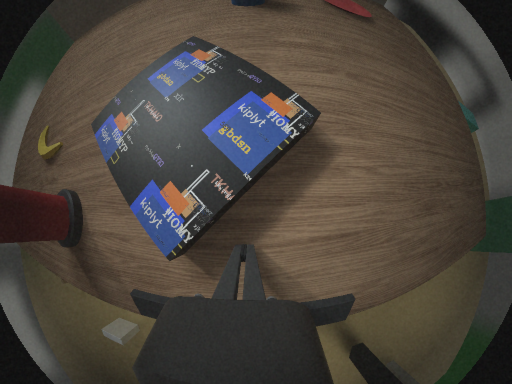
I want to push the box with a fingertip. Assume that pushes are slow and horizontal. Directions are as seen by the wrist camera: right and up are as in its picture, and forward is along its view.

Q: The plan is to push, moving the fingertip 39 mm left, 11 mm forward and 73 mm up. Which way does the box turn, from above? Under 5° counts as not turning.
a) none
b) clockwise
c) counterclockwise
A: a

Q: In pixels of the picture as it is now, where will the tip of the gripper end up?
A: (205, 169)

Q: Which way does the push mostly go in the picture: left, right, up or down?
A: up

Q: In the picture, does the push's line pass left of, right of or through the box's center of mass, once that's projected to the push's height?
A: Through it
